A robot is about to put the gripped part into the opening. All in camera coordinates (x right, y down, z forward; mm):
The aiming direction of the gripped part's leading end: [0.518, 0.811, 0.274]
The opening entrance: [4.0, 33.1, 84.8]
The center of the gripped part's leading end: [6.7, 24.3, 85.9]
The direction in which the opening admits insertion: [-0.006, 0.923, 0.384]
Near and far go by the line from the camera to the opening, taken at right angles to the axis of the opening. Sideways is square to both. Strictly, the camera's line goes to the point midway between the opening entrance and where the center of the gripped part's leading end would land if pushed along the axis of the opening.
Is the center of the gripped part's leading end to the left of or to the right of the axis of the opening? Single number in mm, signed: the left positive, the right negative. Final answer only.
-2.3
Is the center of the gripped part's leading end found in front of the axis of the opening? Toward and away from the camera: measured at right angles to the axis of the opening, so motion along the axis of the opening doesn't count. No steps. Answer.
No
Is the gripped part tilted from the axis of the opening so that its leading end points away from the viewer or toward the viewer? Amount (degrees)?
Toward, 0.9°
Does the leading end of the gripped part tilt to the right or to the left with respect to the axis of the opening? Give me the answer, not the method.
Right
